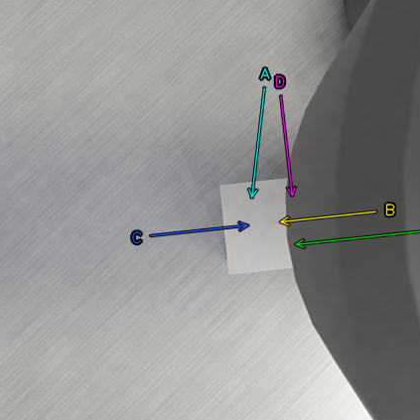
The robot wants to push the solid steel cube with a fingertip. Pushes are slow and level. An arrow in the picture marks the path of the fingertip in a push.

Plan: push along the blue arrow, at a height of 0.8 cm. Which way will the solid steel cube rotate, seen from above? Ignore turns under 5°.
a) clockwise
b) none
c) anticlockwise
b

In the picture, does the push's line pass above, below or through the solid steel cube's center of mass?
Through it

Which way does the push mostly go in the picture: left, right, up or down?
right

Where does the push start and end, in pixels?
From (150, 235) to (247, 225)
